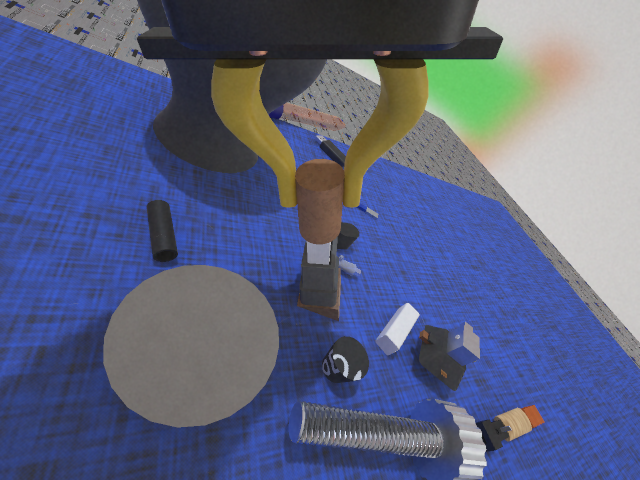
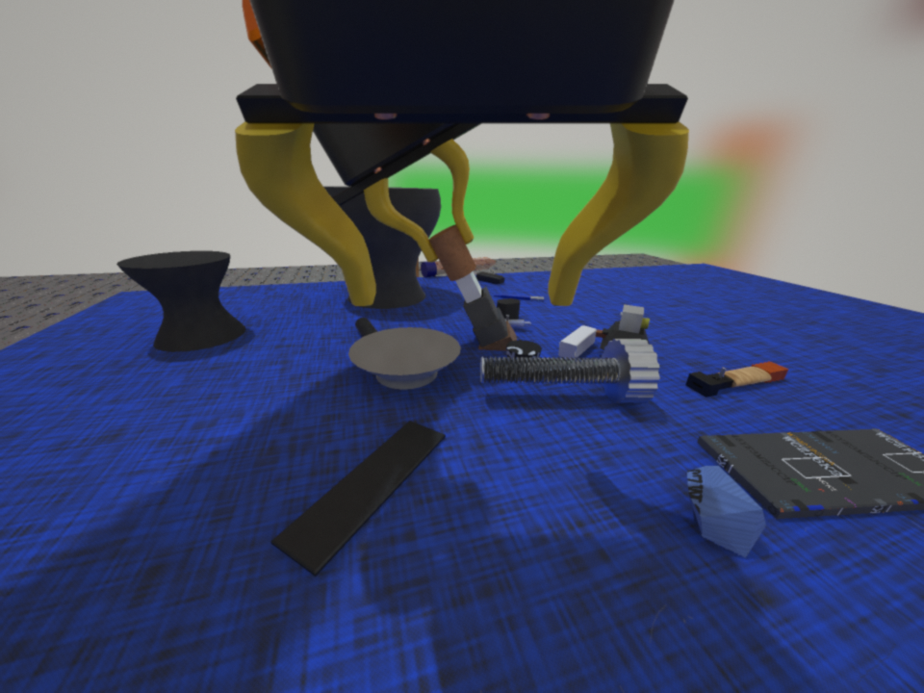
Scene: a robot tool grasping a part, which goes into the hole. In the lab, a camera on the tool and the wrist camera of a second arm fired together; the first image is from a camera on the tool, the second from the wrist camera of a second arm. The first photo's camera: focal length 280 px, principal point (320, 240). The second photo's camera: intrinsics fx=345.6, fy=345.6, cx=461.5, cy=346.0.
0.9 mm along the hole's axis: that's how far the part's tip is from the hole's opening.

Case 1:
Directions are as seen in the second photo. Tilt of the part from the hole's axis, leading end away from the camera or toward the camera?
Away
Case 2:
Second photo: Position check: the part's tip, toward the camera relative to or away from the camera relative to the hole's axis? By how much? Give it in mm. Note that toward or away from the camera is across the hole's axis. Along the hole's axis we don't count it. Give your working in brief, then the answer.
The second photo: leading end at (474, 296), hole at (475, 296)
The first photo: leading end at (320, 251), hole at (320, 249)
Let g be the gap along the axis, d the offset away from the second photo's camera, and s the offset to the right in the second photo
s ≈ -0.3 mm
In the second photo it looks 0.3 mm out along the axis: 0.97 g + 0.25 d = 0.3
In the first photo it looks -0.9 mm out along the axis: 0.7 g + 0.72 d + 0.05 s = -0.9
Solving: g = 0.8 mm, d = -2.0 mm
So: Toward, 2.0 mm
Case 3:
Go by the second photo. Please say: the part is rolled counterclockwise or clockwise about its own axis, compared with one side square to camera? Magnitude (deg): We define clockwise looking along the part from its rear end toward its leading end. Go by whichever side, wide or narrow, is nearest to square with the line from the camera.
Clockwise, 9°
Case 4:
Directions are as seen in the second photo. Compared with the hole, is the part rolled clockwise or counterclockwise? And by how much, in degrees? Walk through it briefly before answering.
Across its leading end, its midline runs from (467, 299) to (481, 292)
Matched to the hole, that would run from (467, 299) to (481, 292)
So it's rolled about 0°
So: 0°
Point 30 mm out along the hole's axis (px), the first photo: (320, 210)
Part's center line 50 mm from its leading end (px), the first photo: (319, 180)
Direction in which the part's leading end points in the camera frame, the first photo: [0.00, 0.69, 0.72]
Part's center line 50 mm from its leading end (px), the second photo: (444, 236)
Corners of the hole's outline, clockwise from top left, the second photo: (468, 295), (482, 289), (482, 296), (466, 303)
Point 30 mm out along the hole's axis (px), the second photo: (457, 261)
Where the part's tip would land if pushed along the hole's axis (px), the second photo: (475, 297)
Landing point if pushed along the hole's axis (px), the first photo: (320, 252)
